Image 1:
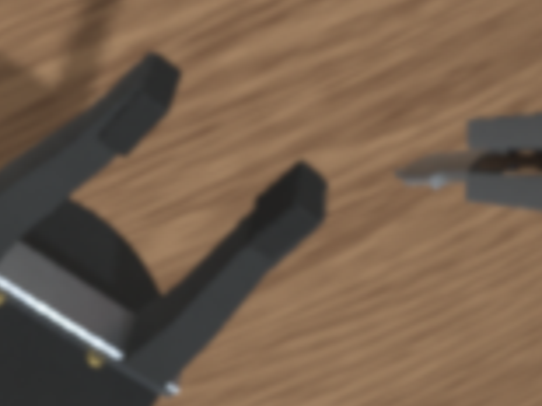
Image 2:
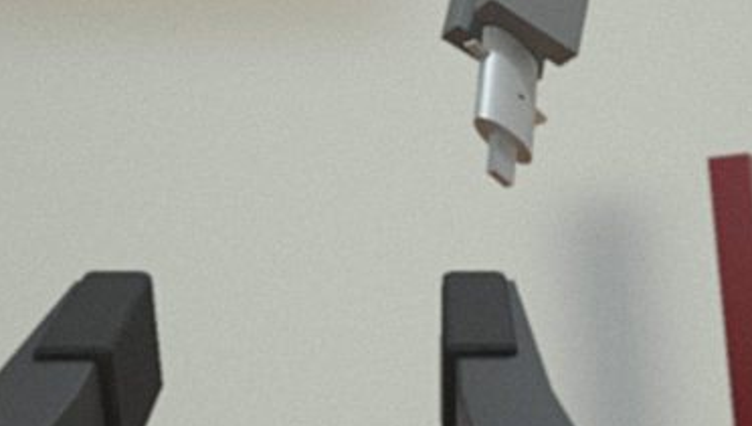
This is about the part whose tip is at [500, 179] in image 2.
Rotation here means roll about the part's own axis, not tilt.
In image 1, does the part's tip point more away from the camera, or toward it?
away

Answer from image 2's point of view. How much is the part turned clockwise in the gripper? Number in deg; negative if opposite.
18.2

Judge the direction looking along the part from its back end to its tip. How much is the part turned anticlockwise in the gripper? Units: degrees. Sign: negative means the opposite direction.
18.2

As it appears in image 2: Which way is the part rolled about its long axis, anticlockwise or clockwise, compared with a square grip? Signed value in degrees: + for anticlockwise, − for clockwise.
-18.2

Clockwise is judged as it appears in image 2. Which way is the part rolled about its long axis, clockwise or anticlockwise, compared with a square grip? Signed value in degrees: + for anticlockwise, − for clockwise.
-18.2

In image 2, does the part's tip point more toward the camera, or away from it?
toward
